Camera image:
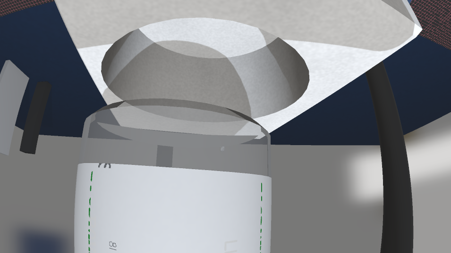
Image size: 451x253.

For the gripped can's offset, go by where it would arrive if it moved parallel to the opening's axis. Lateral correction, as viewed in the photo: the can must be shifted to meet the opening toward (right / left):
Right
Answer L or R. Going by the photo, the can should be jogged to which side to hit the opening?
R
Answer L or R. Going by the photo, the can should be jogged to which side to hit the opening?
R
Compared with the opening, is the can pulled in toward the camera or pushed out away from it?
Pushed out
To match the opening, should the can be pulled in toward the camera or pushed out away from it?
Pulled in
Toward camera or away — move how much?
7 mm toward the camera.
